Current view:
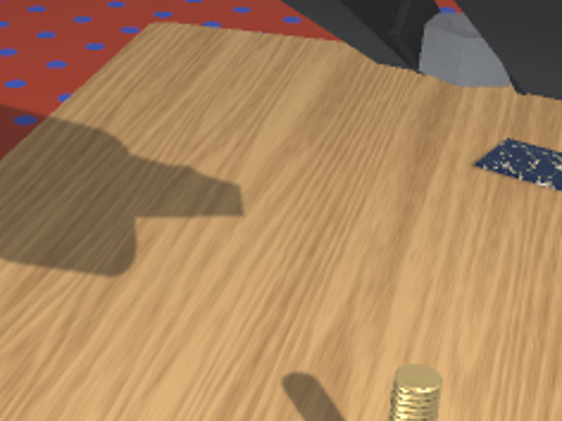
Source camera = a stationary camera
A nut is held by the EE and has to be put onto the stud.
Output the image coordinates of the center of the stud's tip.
(418, 376)
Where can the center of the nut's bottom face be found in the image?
(469, 72)
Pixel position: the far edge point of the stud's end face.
(420, 363)
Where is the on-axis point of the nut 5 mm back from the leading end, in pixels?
(474, 45)
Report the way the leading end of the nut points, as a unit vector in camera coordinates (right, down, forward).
[-0.04, 0.88, 0.48]
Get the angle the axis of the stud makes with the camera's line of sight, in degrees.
56°
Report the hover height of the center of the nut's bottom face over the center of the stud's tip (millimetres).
64 mm
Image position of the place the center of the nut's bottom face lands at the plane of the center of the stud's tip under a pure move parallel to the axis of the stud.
(425, 368)
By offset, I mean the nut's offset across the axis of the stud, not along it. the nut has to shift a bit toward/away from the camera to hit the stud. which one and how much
toward, 3 mm
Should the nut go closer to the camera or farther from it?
Closer
